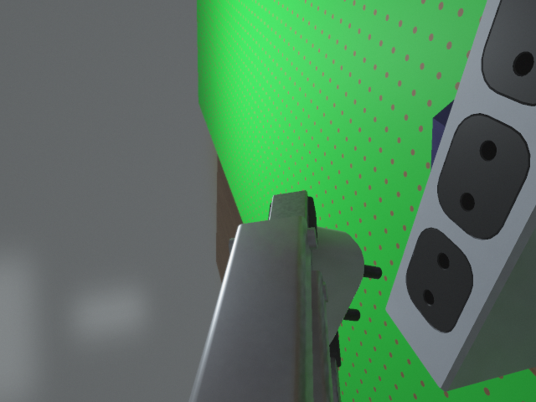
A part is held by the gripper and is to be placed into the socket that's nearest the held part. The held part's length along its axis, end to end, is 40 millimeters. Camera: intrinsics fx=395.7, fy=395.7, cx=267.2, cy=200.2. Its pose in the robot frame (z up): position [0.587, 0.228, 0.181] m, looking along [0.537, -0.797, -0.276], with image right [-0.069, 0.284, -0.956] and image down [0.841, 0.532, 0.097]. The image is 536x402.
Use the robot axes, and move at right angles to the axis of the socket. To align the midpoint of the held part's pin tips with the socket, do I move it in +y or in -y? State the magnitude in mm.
0 mm

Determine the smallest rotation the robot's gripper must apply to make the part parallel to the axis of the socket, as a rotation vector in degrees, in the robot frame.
[-4, 17, 0]

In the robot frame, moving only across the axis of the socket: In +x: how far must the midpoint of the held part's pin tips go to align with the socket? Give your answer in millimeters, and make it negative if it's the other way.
-1

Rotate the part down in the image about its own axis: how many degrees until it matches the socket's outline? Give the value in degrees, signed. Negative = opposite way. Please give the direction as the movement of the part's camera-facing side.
7

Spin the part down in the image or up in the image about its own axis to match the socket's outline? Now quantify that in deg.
down, 7°

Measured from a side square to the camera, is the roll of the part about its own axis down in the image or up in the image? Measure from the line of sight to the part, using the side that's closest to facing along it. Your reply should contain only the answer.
down

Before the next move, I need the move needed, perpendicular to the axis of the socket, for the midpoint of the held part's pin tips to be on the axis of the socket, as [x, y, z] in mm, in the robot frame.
[-1.0, -0.3, 0.0]

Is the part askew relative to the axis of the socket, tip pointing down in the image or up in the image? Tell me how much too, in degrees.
down, 14°

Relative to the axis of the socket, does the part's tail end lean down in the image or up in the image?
up

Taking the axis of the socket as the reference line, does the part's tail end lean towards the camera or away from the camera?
towards

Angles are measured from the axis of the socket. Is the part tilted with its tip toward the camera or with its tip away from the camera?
It's tilted 11° with its tip away from the camera.

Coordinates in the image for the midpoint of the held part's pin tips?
(368, 294)

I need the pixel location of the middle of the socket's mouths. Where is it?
(435, 280)

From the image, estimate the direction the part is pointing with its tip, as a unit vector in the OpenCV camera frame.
[0.91, 0.20, 0.36]

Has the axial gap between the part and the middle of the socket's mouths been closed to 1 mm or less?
no

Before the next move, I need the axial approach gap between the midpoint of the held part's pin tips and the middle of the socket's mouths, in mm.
29 mm

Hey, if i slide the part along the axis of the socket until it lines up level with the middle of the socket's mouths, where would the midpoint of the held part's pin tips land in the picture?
(435, 282)

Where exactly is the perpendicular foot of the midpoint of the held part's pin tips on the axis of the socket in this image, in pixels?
(368, 292)

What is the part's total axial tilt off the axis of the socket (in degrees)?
18°
